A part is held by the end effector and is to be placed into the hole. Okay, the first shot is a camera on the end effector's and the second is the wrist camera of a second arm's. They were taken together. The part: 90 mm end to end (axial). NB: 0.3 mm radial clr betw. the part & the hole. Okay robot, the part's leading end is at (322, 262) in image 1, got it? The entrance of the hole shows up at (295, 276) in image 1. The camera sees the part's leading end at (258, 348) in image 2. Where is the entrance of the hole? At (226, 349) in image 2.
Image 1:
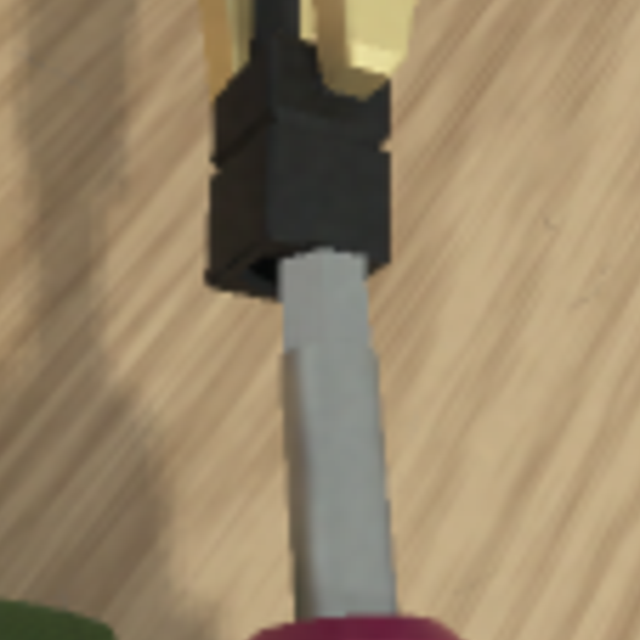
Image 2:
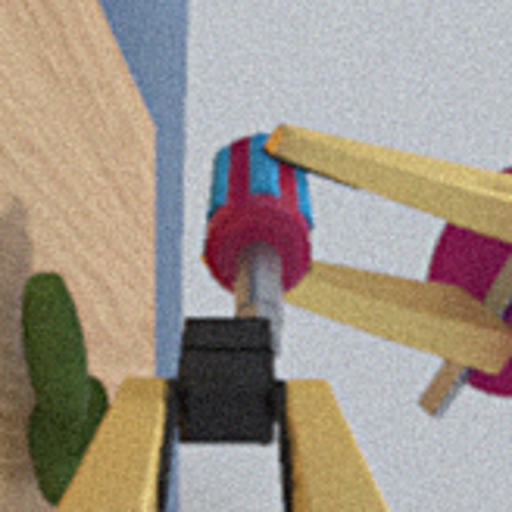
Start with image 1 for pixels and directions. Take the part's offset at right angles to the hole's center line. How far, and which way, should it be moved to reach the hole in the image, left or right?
3 mm left

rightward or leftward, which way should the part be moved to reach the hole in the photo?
leftward

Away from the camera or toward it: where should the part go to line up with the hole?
Away from it

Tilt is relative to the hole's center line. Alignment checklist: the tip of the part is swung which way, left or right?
left

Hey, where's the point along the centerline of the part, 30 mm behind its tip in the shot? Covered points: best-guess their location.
(342, 560)

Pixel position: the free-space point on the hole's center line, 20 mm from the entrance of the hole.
(291, 466)

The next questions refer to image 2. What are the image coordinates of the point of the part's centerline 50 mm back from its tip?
(258, 234)

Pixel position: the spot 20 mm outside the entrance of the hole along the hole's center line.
(227, 304)

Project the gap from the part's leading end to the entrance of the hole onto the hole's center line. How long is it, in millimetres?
0 mm

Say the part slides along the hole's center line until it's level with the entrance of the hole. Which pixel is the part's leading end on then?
(258, 349)

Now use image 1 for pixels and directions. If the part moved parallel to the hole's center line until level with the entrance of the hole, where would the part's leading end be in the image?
(322, 258)

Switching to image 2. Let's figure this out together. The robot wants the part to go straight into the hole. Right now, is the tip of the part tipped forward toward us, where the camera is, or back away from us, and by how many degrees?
Back away from us, 4.1 degrees.

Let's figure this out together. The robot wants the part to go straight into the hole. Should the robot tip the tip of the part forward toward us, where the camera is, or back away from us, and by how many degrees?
Forward toward us, 4.1 degrees.
